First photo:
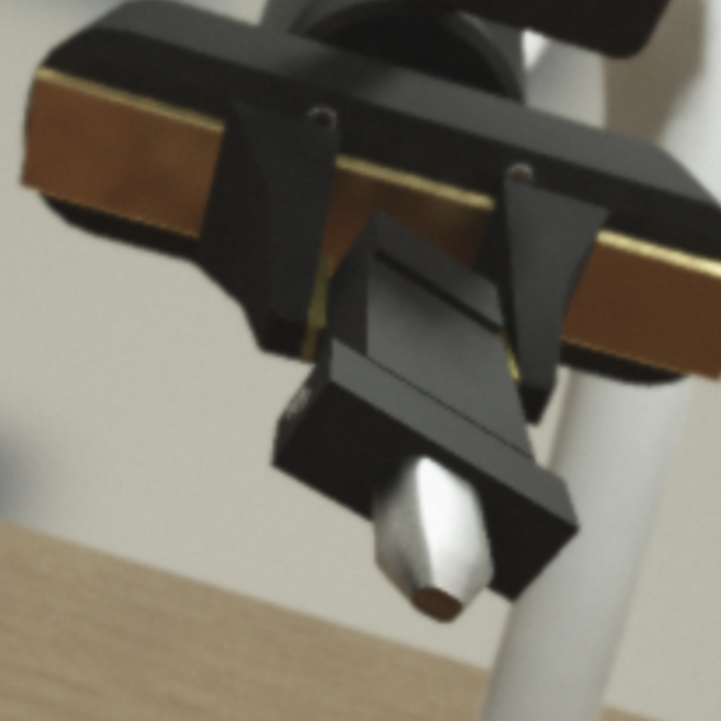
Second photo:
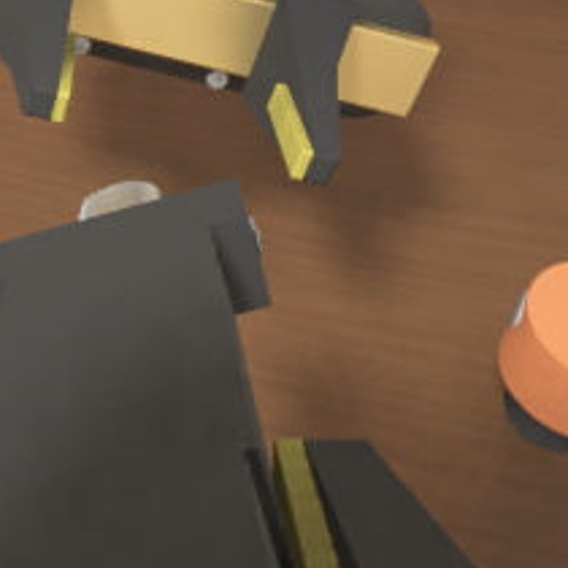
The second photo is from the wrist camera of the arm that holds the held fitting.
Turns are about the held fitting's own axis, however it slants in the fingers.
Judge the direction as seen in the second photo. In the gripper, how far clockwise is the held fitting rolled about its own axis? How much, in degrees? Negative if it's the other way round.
-17
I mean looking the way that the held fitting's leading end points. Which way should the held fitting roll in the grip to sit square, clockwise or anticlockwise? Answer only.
clockwise
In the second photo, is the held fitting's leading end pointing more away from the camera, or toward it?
away
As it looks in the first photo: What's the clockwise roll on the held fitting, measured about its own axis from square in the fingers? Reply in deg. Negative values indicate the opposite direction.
17
